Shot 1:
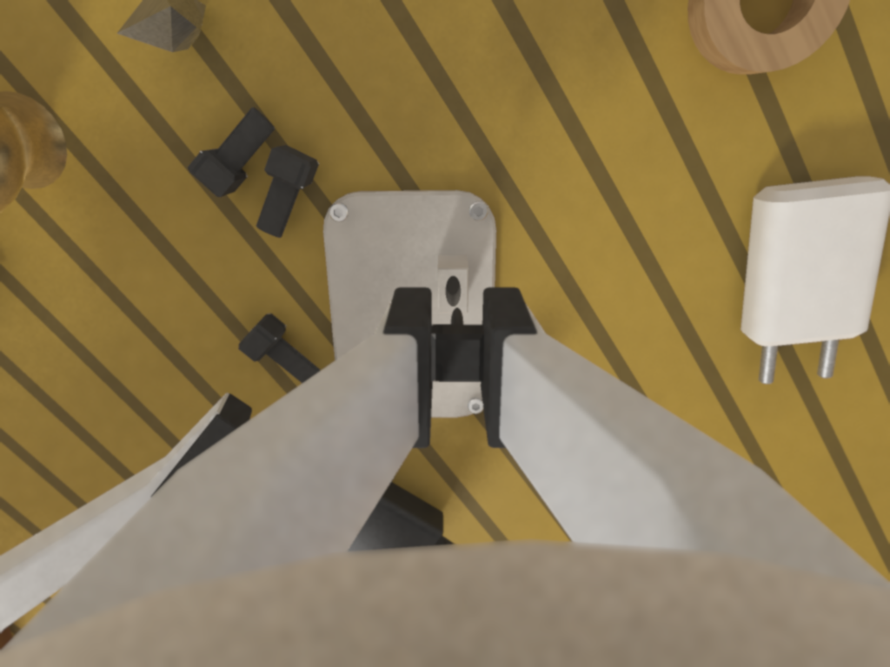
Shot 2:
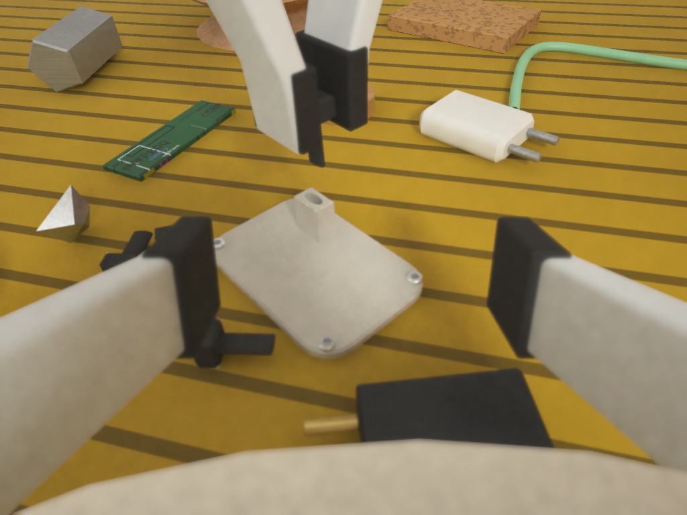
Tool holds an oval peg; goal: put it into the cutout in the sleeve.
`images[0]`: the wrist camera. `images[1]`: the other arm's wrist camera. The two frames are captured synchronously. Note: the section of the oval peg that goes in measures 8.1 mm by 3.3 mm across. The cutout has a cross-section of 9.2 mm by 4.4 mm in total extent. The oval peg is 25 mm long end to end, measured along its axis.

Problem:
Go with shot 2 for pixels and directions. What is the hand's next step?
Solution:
Shift the oval peg 2.4 mm to the left and 2.0 mm away from the viewer. Then slide it straight in.

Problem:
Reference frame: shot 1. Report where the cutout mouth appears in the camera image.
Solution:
[453, 291]

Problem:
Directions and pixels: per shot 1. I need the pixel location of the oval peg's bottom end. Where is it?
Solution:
[457, 321]

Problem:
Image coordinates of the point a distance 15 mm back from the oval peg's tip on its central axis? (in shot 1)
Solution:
[457, 343]

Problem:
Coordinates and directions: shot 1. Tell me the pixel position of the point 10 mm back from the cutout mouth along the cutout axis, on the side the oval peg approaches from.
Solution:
[453, 302]

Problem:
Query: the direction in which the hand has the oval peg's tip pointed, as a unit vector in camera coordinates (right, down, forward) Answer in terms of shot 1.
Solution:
[0.02, -0.35, 0.94]

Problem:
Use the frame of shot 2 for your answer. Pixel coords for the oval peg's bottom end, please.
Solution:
[317, 163]

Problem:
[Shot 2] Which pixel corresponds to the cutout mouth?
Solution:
[313, 198]

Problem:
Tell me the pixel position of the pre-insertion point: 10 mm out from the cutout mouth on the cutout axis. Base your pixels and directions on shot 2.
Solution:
[311, 176]

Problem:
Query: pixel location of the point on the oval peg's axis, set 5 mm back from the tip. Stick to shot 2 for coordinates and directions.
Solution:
[315, 151]

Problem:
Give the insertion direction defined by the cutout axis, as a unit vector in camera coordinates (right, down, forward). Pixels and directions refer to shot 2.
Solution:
[0.03, 0.72, 0.69]

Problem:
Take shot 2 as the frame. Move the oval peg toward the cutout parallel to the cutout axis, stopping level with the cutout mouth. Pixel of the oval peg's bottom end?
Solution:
[320, 201]

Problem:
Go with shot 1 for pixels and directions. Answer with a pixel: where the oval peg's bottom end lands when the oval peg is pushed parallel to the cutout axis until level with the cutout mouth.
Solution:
[455, 301]
